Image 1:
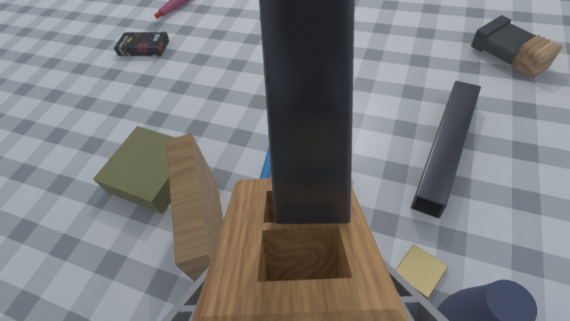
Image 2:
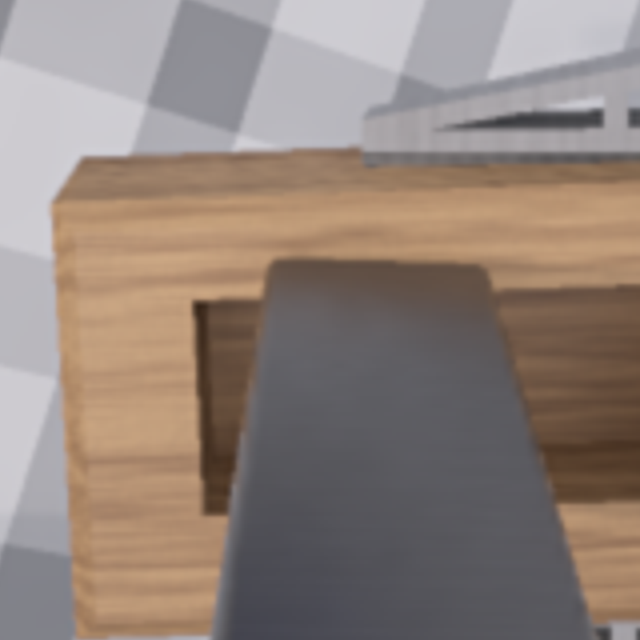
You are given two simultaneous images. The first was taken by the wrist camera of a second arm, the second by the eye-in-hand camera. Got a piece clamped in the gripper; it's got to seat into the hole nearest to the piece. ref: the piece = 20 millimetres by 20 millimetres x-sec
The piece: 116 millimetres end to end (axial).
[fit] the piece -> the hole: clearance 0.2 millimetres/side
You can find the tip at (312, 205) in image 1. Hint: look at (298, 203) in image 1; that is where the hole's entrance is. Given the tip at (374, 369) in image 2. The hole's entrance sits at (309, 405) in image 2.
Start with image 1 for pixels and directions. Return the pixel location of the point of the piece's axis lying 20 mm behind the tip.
(310, 138)

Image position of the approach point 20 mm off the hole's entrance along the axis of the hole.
(295, 141)

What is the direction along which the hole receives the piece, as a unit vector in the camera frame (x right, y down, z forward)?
[0.05, 0.93, 0.35]

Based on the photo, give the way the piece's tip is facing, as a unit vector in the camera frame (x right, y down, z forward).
[0.05, 0.93, 0.35]

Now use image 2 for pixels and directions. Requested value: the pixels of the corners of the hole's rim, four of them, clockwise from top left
(192, 299), (417, 291), (424, 509), (202, 516)

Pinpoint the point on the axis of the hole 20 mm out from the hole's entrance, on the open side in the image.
(306, 470)

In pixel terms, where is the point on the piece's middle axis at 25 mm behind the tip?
(378, 449)

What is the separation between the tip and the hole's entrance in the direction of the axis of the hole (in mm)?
3

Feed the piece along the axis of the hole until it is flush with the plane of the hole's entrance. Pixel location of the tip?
(373, 362)

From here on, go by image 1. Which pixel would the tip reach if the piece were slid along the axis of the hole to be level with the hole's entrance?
(312, 213)

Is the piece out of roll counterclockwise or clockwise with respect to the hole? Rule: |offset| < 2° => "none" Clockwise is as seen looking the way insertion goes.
clockwise

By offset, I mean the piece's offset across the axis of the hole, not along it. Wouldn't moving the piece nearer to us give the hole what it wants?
No

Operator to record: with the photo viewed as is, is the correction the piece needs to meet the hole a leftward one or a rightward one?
Leftward

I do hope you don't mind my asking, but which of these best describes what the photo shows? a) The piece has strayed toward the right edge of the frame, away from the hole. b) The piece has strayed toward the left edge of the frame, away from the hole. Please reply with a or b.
a
